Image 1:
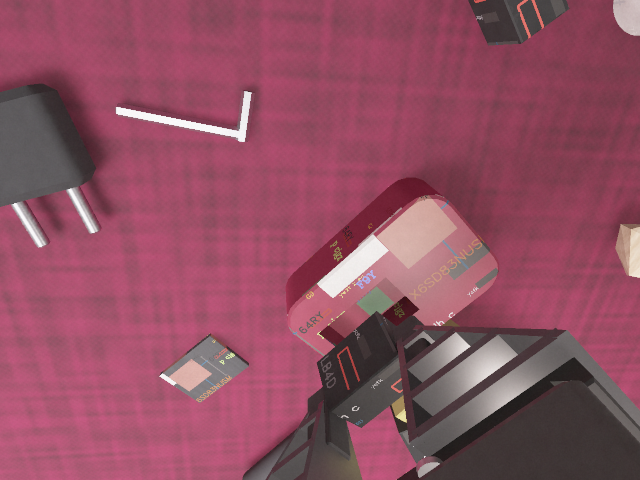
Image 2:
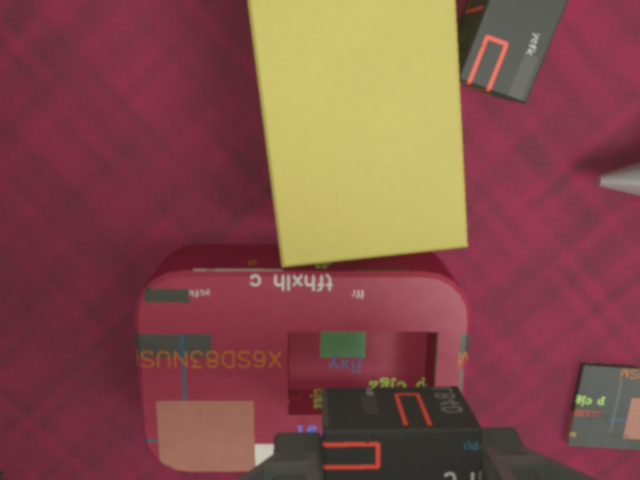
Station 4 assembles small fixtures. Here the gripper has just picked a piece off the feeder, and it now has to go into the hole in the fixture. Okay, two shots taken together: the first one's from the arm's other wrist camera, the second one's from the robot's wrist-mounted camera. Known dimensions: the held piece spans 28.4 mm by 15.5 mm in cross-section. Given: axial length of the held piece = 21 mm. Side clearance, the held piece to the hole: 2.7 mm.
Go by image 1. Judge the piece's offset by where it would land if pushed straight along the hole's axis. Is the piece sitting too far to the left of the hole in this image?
Yes
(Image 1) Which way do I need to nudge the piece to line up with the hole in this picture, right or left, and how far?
Right, 6 mm
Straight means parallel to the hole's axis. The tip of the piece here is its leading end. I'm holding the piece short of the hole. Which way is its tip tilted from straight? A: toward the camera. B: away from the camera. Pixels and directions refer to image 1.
A
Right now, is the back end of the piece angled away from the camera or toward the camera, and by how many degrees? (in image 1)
Away from the camera, 6 degrees
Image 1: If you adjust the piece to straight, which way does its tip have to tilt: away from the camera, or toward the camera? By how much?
Away from the camera, 6 degrees
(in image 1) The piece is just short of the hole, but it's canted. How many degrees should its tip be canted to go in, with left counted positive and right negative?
-4°
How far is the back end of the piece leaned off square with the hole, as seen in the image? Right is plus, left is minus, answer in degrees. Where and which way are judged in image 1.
4°
